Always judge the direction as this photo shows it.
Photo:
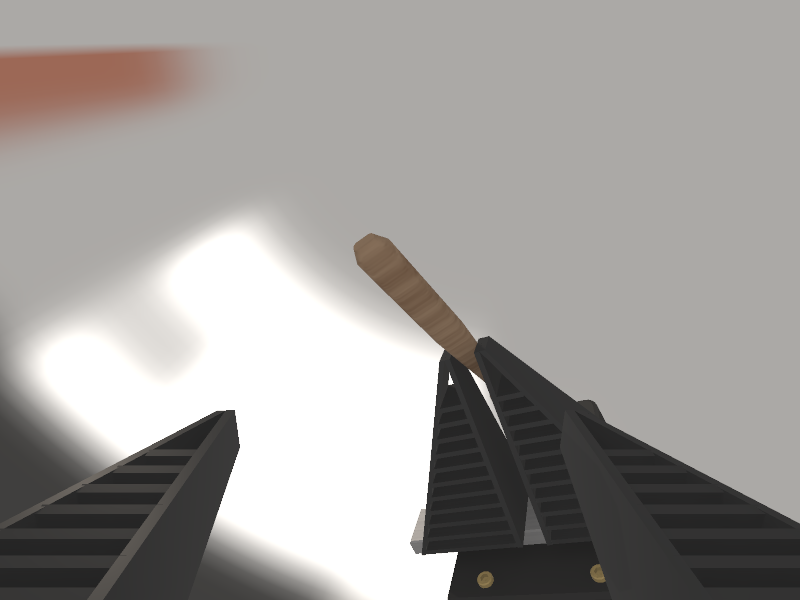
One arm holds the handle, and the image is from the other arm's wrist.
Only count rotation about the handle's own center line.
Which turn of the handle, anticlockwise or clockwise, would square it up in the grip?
Clockwise
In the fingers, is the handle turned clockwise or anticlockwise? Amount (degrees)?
Anticlockwise, 21°
